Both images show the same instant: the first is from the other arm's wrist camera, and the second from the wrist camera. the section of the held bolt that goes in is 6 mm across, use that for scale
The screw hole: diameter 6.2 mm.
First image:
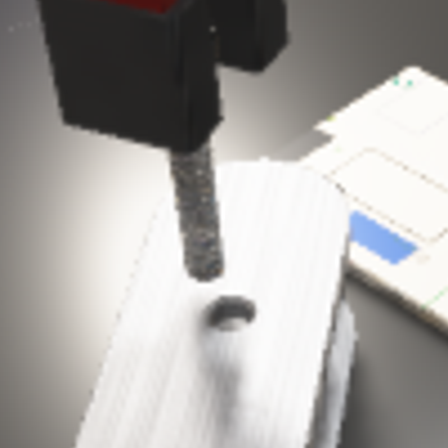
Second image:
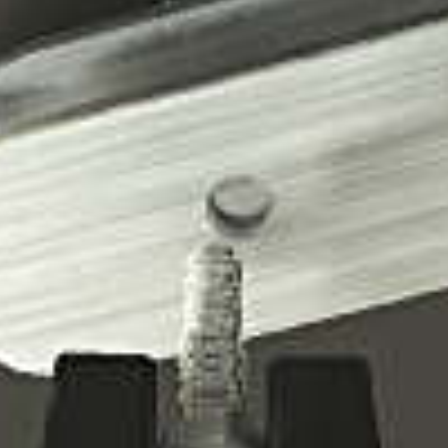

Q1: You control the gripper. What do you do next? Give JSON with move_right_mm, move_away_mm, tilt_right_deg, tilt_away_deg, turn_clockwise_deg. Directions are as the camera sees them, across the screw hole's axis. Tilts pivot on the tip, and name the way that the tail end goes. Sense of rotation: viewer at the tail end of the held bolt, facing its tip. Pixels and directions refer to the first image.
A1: {"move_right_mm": 2.6, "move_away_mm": -5.2, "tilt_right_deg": 0, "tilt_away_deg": 0, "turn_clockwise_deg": 0}
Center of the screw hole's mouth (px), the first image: (230, 313)
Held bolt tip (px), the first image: (205, 269)
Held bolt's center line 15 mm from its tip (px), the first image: (194, 187)
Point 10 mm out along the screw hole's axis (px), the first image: (223, 260)
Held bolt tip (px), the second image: (213, 267)
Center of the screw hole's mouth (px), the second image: (242, 207)
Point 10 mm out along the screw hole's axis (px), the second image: (242, 252)
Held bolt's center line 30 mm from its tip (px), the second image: (211, 428)
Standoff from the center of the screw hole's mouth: 4.2 mm
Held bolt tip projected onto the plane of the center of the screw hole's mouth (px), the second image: (213, 248)
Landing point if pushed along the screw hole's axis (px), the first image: (208, 291)
